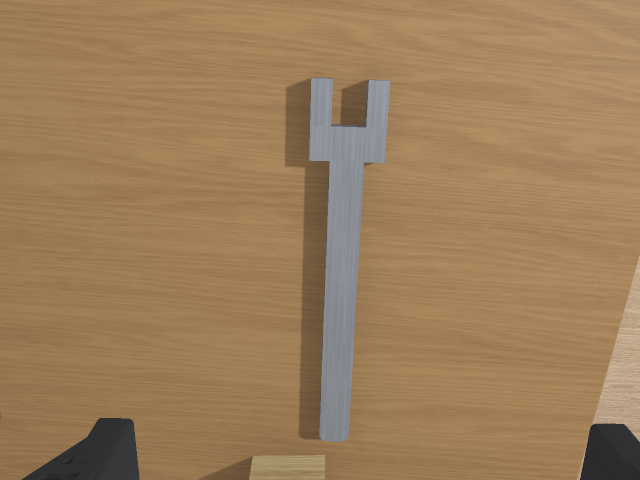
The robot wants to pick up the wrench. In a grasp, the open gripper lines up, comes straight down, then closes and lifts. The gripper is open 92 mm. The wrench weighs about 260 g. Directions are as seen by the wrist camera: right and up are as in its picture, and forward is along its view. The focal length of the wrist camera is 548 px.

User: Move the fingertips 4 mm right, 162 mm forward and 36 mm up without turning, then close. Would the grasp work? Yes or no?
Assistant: Yes
